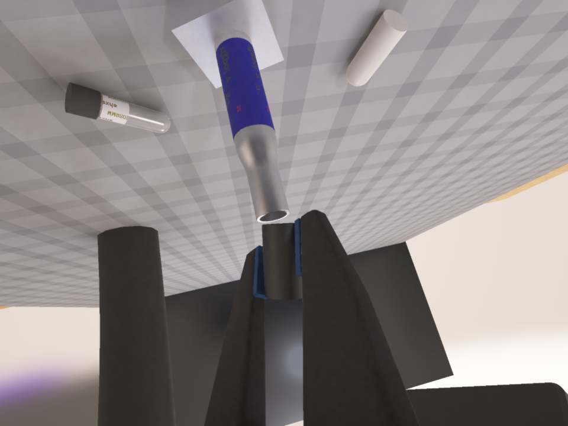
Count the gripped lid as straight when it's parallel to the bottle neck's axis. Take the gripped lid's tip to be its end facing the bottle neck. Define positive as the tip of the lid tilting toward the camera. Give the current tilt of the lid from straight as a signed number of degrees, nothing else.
14
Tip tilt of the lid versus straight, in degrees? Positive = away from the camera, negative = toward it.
-14°
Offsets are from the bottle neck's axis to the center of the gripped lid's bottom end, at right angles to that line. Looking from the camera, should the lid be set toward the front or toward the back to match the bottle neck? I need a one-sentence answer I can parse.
It should be set toward the back.
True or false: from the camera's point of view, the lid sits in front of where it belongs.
True
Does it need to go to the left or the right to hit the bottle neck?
left
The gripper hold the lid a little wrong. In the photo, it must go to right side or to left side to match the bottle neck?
Left side
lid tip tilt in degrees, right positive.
11
